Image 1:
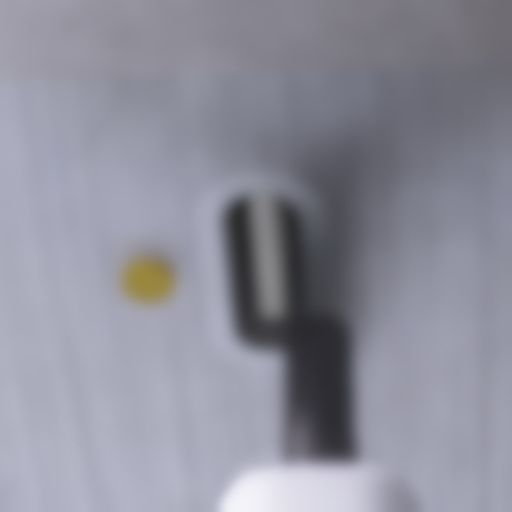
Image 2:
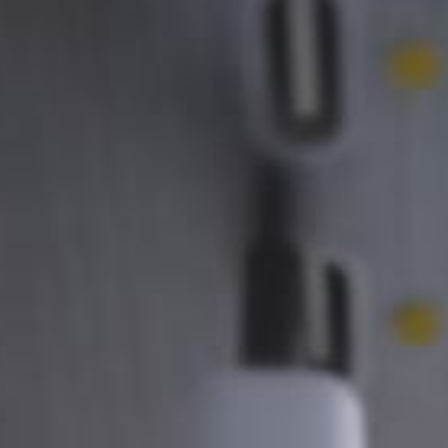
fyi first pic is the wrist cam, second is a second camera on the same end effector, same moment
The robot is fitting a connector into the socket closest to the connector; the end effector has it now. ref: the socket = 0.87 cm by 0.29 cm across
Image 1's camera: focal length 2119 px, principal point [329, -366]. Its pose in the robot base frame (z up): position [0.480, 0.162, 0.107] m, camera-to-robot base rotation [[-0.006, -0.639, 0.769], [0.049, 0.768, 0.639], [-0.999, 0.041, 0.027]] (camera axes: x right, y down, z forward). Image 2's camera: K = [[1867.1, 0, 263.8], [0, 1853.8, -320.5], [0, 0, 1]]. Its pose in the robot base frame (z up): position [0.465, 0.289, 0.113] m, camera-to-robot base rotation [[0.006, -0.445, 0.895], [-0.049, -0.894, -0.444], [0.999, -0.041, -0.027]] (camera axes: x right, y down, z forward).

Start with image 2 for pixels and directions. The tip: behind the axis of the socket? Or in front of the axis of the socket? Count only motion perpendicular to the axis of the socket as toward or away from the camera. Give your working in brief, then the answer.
Image 2: tip at [273, 300], socket at [317, 326]
Image 1: tip at [319, 383], socket at [266, 273]
Let g be the gap along the axis, d the offset away from image 2's camera, and s the offset to the right in image 2
s ≈ -1.8 mm
In image 2 it looks -1.0 mm out along the axis: 0.79 g + 0.61 d + 0.01 s = -1.0
In image 1 it looks 3.8 mm out along the axis: 0.77 g - 0.64 d + 0.04 s = 3.8
Solving: g = 1.8 mm, d = -3.9 mm
So: In front
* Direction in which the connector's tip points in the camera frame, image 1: [-0.02, -0.55, 0.84]
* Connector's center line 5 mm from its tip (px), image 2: [271, 406]
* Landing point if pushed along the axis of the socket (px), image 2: [273, 266]
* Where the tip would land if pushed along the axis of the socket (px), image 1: [319, 343]
